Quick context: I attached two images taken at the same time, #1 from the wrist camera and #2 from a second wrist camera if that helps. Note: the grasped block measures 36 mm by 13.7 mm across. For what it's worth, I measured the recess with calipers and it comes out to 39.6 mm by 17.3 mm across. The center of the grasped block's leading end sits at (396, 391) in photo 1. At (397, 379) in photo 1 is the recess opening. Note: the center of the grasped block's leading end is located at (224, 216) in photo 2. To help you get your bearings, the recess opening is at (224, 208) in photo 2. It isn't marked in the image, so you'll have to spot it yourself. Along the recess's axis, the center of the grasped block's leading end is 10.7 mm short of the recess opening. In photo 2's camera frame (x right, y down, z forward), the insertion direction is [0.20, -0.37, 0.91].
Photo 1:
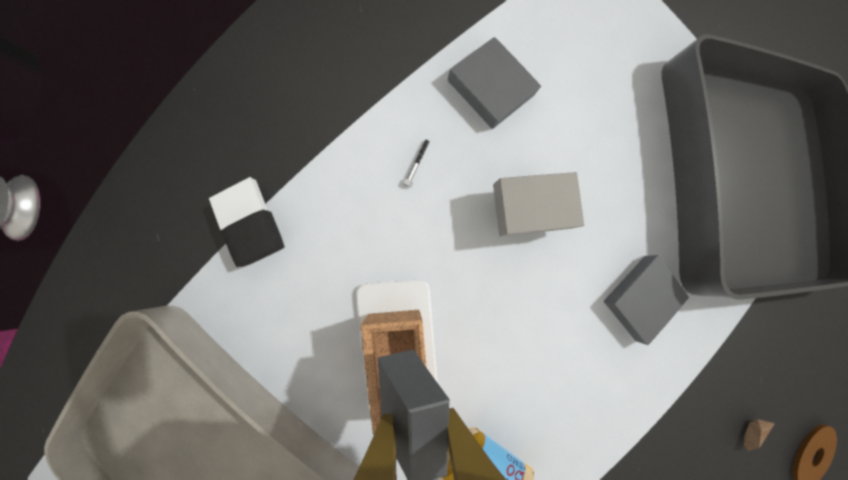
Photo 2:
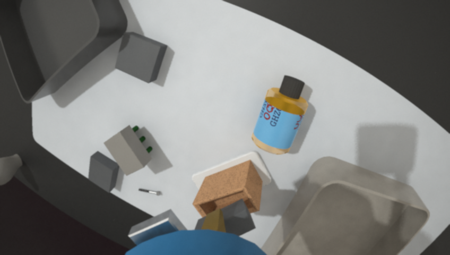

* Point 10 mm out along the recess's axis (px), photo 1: (396, 386)
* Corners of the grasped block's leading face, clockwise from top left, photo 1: (378, 357), (411, 350), (412, 421), (383, 428)
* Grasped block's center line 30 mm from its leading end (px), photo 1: (426, 442)
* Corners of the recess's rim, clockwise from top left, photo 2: (198, 206), (242, 192), (252, 209), (209, 221)
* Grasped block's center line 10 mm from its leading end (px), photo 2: (224, 221)
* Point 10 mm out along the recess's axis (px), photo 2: (222, 216)
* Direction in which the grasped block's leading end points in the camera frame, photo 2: [0.01, 0.08, 1.00]
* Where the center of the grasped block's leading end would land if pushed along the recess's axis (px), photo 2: (227, 207)
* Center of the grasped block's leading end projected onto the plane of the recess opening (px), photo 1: (397, 384)
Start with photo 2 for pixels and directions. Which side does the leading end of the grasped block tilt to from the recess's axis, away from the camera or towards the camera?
Away
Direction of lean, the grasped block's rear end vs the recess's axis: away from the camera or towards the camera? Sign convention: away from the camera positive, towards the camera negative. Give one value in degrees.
-28
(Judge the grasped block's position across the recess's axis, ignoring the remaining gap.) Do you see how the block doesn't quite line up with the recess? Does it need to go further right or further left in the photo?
It needs to go further left.
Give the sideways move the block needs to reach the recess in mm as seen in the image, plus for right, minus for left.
-1.5 mm
